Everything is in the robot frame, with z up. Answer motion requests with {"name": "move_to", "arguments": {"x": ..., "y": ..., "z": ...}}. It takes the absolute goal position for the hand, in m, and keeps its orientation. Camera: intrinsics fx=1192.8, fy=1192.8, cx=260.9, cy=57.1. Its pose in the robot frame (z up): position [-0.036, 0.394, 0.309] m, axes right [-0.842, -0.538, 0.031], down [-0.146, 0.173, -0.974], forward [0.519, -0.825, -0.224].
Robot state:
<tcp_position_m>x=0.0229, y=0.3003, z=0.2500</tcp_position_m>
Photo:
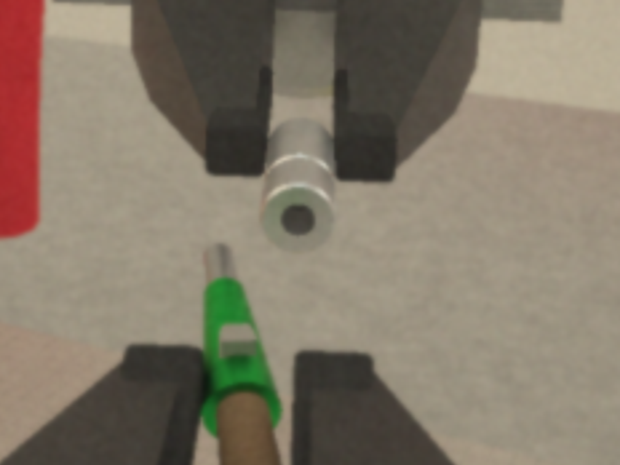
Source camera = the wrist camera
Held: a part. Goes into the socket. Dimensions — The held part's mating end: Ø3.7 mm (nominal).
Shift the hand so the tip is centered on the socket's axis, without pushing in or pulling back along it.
{"name": "move_to", "arguments": {"x": 0.0149, "y": 0.2959, "z": 0.2530}}
